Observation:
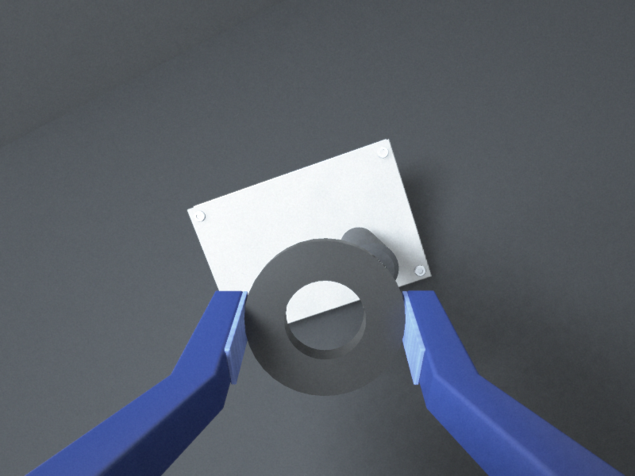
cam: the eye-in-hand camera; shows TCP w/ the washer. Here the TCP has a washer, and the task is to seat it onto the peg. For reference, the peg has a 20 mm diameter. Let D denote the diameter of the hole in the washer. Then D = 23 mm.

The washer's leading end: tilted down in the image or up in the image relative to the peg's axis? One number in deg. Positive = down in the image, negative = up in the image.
0
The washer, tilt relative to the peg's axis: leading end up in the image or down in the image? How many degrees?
0°
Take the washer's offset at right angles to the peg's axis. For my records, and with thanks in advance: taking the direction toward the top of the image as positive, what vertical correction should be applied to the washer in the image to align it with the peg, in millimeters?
+6 mm
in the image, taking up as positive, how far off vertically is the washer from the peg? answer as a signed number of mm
-6 mm
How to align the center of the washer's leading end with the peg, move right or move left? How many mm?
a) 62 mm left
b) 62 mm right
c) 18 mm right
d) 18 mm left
c
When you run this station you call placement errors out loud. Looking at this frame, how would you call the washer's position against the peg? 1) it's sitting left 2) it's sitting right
1
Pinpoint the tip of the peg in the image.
(373, 270)
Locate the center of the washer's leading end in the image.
(324, 313)
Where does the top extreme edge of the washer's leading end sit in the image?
(324, 238)
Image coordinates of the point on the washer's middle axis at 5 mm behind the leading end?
(325, 319)
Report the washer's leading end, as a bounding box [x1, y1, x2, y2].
[248, 238, 400, 384]
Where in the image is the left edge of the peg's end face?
(352, 270)
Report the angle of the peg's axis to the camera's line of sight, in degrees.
15°
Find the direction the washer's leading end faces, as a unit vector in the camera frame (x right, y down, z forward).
[-0.01, -0.13, 0.99]
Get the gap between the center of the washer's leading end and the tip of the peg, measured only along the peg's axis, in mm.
29 mm
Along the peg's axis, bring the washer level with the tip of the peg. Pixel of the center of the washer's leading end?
(324, 286)
